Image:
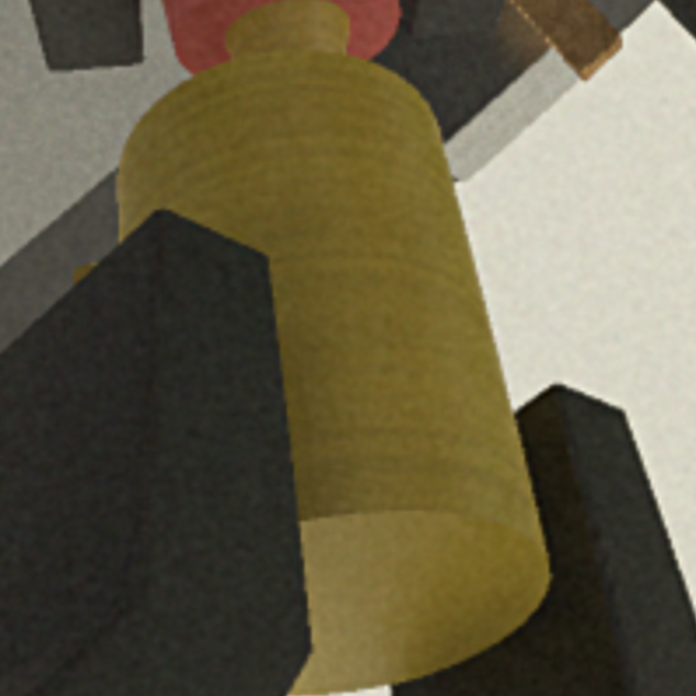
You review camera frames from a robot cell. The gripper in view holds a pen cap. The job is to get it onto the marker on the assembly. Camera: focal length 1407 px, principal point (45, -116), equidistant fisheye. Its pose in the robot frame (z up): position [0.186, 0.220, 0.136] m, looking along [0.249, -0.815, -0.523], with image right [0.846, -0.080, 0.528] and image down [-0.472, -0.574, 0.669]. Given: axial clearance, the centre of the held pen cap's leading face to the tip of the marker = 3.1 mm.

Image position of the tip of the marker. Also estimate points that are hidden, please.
(300, 103)

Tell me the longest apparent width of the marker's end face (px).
79

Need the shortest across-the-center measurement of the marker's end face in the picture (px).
37

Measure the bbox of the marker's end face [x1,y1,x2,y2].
[261, 83, 338, 122]

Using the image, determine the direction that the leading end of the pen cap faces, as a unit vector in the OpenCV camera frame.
[0.02, -0.56, 0.83]

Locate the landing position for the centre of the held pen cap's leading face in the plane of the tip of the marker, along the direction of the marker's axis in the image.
(272, 122)

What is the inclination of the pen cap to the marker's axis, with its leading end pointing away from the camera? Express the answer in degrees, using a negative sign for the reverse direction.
+18

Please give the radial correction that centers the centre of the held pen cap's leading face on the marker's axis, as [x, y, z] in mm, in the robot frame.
[1.4, 1.9, 0.6]

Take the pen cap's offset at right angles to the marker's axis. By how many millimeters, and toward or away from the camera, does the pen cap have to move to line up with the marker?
1.7 mm toward the camera.

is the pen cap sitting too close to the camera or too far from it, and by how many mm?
too far from the camera, 1.7 mm

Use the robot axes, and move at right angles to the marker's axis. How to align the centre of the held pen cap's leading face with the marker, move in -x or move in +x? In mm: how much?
1.4 mm +x

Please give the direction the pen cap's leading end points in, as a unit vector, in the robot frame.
[0.48, -0.36, -0.80]

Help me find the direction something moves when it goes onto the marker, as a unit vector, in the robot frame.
[0.48, -0.05, -0.88]
